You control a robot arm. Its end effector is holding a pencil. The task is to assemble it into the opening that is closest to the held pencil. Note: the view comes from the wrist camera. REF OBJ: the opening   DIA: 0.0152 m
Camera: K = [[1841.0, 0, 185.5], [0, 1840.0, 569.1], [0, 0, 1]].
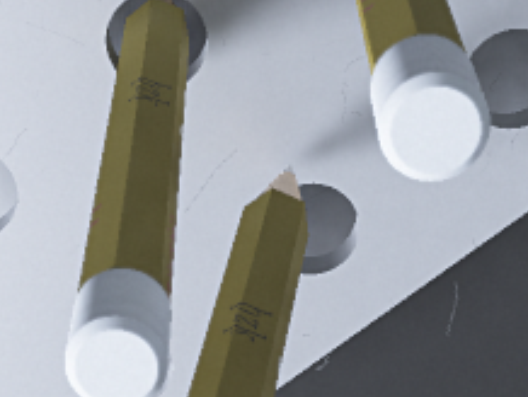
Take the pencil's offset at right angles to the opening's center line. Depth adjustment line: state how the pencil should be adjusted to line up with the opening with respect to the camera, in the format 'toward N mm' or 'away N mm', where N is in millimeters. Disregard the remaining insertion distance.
away 11 mm
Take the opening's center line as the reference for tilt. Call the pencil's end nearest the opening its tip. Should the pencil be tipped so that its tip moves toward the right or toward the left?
Its tip should move toward the left.
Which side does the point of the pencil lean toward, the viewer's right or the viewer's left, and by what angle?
The viewer's right, 6.6°
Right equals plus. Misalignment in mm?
-3 mm
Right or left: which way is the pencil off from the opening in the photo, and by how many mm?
Left, 3 mm
